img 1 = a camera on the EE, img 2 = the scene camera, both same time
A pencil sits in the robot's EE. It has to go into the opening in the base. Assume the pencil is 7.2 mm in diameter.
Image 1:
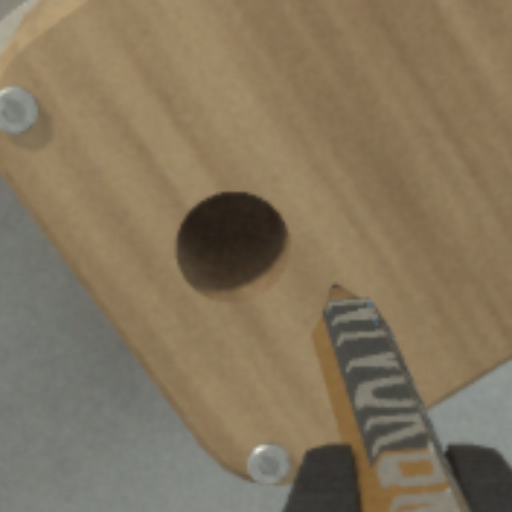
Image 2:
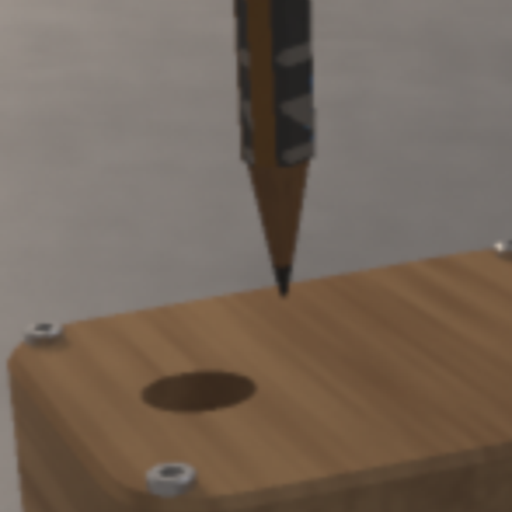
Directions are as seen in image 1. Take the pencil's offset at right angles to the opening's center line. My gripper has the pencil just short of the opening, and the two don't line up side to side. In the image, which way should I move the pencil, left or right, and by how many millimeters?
Left, 9.0 mm
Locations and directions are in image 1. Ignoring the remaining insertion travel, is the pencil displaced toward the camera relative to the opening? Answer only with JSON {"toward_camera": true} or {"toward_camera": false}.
{"toward_camera": false}
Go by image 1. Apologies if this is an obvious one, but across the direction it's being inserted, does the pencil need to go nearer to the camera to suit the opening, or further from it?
nearer
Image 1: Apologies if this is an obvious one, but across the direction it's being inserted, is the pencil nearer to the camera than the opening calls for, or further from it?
further
